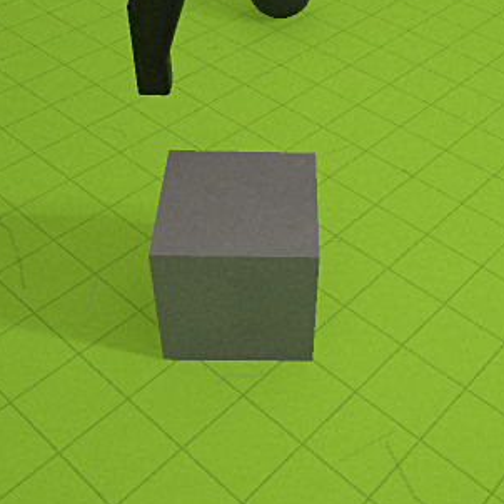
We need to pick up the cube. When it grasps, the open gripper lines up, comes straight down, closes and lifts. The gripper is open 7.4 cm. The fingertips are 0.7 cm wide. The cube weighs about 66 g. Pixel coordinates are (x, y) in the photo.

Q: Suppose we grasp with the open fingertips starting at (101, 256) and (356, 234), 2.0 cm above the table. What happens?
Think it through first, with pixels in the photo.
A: Way in: clear.
The fingers overlap it by 2.2 cm from their tips.
Width at the pads: 4.2 cm
Once gripped, the pads press on it about 5° from head-on.
Weight: about 66 g
Center of mass: (240, 255), 0.6 cm horizontally from the middle of where it's gripped
The pads can hold that.
Answer: It's held firmly, and lifts cleanly.
